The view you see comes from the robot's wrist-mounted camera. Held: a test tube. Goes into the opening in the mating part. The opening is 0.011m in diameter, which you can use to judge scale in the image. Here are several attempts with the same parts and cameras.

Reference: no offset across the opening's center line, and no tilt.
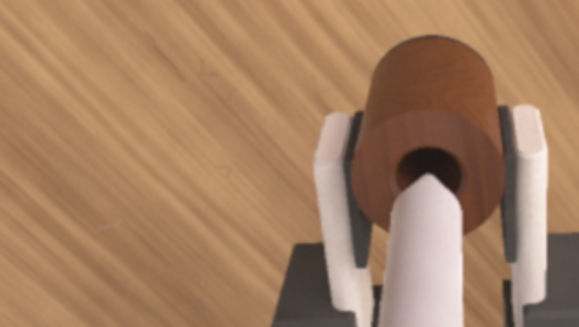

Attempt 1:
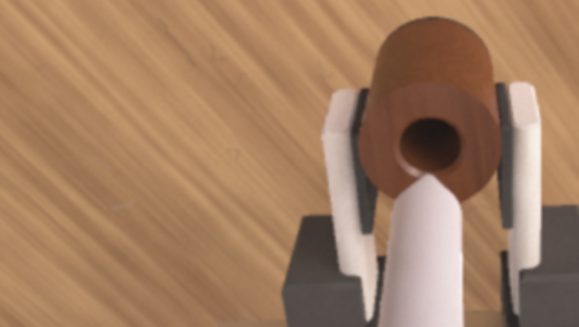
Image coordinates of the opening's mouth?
(430, 147)

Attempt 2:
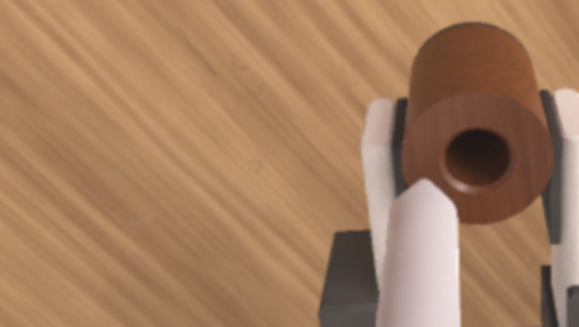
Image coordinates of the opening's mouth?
(477, 160)
